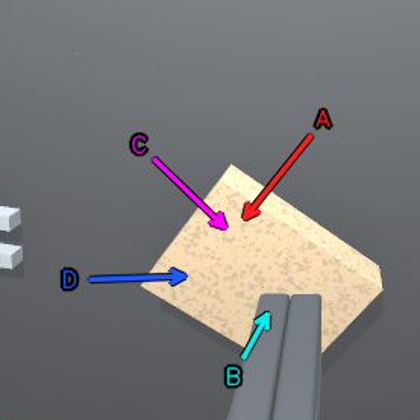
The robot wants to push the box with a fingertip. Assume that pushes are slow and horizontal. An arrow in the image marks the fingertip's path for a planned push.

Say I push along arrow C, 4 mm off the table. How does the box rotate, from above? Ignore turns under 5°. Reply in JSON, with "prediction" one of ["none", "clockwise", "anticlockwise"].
{"prediction": "none"}
